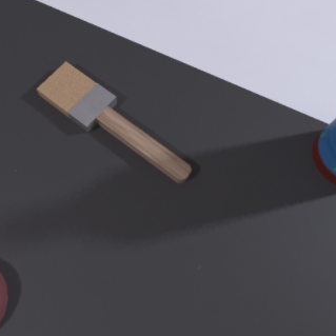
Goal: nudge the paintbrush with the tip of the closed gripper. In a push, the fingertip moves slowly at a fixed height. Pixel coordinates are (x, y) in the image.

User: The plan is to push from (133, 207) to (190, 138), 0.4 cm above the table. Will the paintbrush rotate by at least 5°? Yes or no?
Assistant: Yes
